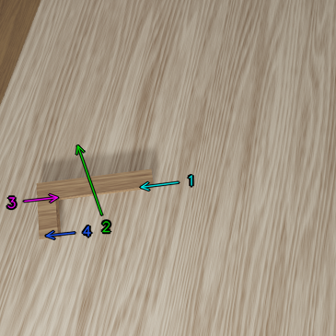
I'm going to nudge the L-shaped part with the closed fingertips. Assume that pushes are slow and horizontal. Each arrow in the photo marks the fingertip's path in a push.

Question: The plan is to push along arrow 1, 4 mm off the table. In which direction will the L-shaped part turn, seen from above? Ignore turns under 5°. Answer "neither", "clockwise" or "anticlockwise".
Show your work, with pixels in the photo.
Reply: The push goes from [178, 182] to [141, 187].
In the photo, it goes mostly left.
The center of mass is at [84, 193].
The push's line passes through the center of mass.
Pushing left, through the center of mass, slides it with almost no turn.
Answer: neither
